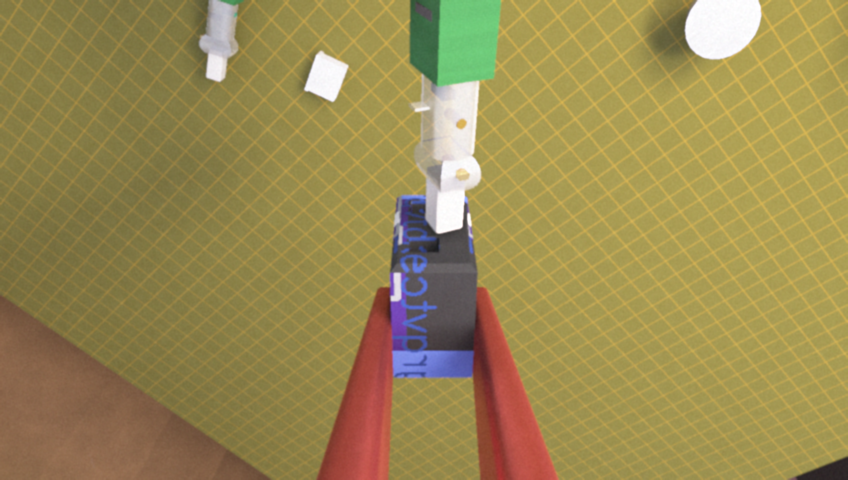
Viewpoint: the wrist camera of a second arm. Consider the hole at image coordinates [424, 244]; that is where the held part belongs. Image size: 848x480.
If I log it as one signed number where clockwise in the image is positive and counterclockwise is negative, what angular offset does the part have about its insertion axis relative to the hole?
-24°

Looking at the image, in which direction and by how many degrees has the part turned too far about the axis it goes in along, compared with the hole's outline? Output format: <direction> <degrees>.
counterclockwise 24

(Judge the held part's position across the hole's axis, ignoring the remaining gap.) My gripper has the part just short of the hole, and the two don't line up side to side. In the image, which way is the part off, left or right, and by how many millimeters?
Right, 6 mm

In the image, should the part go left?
Yes

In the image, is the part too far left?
No

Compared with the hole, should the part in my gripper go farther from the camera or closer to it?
It should go closer to the camera.

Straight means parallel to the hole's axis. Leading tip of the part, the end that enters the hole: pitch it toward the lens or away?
Toward the lens

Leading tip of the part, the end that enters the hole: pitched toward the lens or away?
Away
